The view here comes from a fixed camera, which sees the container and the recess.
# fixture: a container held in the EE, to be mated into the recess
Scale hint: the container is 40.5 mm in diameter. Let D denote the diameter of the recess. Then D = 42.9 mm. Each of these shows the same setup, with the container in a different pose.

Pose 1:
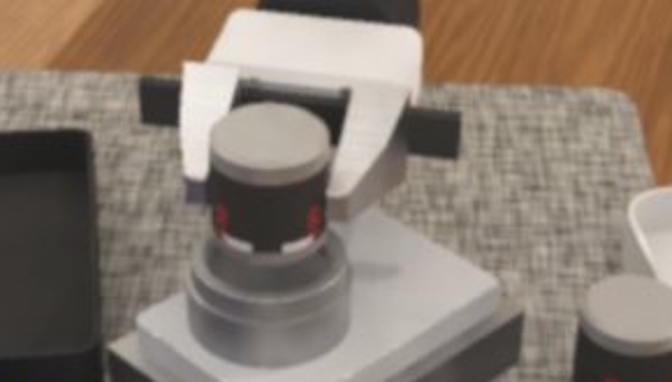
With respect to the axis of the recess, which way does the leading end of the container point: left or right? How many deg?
0°
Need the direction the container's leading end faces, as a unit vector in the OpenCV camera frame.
[-0.04, 0.79, 0.62]

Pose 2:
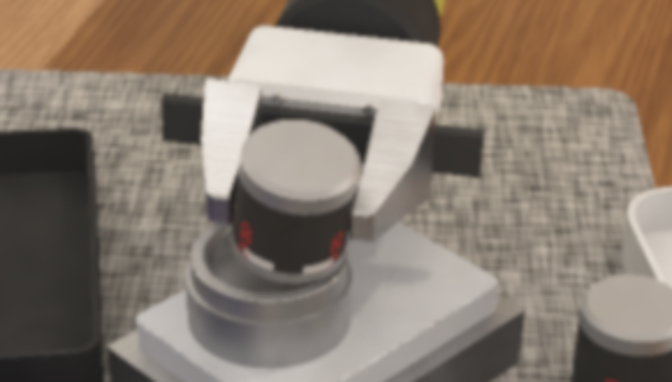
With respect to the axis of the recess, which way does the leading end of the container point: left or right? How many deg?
left, 6°
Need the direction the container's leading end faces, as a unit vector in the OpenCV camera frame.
[-0.15, 0.68, 0.71]

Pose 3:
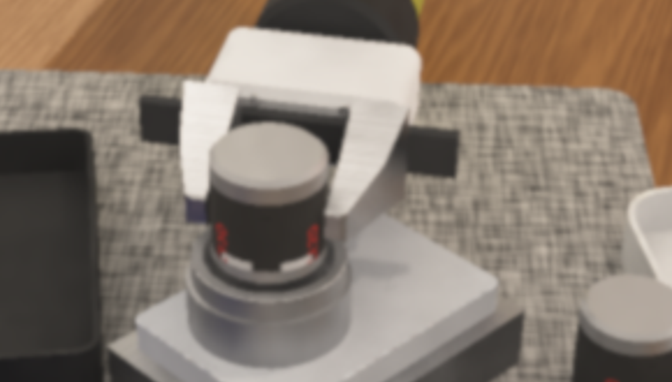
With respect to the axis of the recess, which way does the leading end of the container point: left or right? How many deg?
0°
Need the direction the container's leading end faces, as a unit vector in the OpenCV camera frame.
[-0.03, 0.79, 0.62]
